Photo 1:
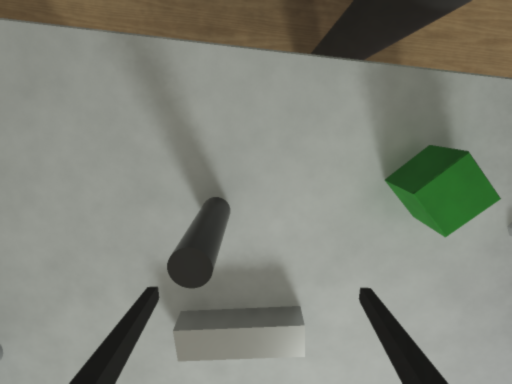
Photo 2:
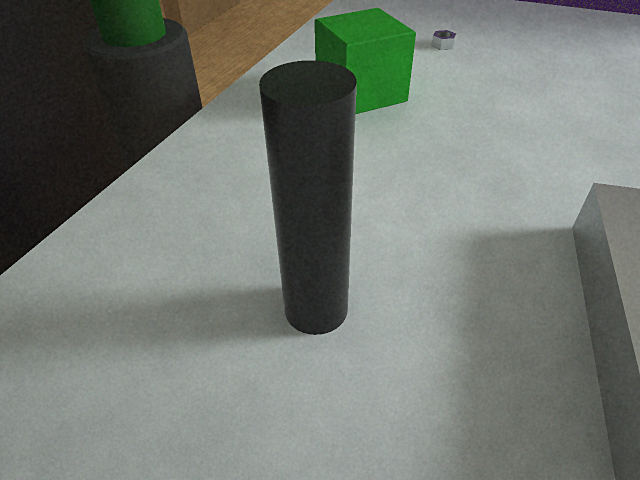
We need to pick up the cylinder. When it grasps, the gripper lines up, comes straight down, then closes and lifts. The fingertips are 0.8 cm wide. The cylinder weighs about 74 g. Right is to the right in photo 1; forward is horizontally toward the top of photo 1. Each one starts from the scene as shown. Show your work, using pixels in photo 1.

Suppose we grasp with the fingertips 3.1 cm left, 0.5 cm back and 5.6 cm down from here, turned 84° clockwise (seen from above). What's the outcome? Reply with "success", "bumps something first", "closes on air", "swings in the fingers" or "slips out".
Open fingertips: [205, 181] and [225, 311]
Their height above the table: 9.5 cm
Way in: clear.
The fingers overlap it by 1.9 cm from their tips.
They meet a corner or a slope.
That's too steep for friction to hold.
Answer: slips out

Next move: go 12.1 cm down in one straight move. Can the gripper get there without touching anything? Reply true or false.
Path of the gripper's tip: [258, 292] to [258, 212]
Height above the table: 15.1 cm to 3.0 cm
After 3.7 cm, a finger hits the cylinder at [173, 252].
Answer: false

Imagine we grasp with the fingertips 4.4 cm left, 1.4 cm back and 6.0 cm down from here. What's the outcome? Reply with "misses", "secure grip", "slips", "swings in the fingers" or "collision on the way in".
Open fingertips: [130, 258] and [269, 259]
Their height above the table: 9.2 cm
Way in: clear.
The fingers overlap it by 2.3 cm from their tips.
Width at the pads: 2.9 cm
Once gripped, the pads press on it about 10° from head-on.
Weight: about 74 g
Center of mass: [206, 232], 0.6 cm horizontally from the middle of where it's gripped
The pads can hold that.
Answer: secure grip

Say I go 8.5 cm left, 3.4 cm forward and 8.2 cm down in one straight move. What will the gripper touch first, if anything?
Path of the gripper's tip: [258, 292] to [150, 188]
Height above the table: 15.1 cm to 6.9 cm
Nothing is in the way.
Answer: Nothing

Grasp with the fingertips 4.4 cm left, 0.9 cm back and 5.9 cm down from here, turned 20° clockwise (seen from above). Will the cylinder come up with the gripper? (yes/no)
Open fingertips: [131, 230] and [265, 274]
Their height above the table: 9.2 cm
Way in: clear.
The fingers overlap it by 2.3 cm from their tips.
Width at the pads: 3.0 cm
Once gripped, the pads press on it head-on.
Weight: about 74 g
Center of mass: [206, 232], 0.0 cm horizontally from the middle of where it's gripped
The pads can hold that.
Answer: yes

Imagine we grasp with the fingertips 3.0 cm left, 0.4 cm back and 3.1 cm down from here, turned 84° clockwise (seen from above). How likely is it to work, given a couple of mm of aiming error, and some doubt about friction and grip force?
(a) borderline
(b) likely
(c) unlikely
Open fingertips: [197, 188] and [221, 334]
Their height above the table: 12.0 cm
Way in: clear.
Between the pads: nothing. They close 0.5 cm short of it.
Answer: c

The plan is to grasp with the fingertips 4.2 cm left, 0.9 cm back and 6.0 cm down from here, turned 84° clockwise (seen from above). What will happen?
Open fingertips: [191, 184] and [212, 310]
Their height above the table: 9.1 cm
Way in: clear.
The fingers overlap it by 2.4 cm from their tips.
Width at the pads: 3.0 cm
Once gripped, the pads press on it head-on.
Weight: about 74 g
Center of mass: [206, 232], 0.4 cm horizontally from the middle of where it's gripped
The pads can hold that.
Answer: It's held firmly, and lifts cleanly.

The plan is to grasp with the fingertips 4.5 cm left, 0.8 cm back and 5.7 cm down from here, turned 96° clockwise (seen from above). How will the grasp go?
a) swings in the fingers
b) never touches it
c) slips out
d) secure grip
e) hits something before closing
Open fingertips: [195, 313] and [201, 184]
Their height above the table: 9.4 cm
Way in: clear.
The fingers overlap it by 2.1 cm from their tips.
Width at the pads: 2.9 cm
Once gripped, the pads press on it head-on.
Weight: about 74 g
Center of mass: [206, 232], 0.1 cm horizontally from the middle of where it's gripped
The pads can hold that.
Answer: d
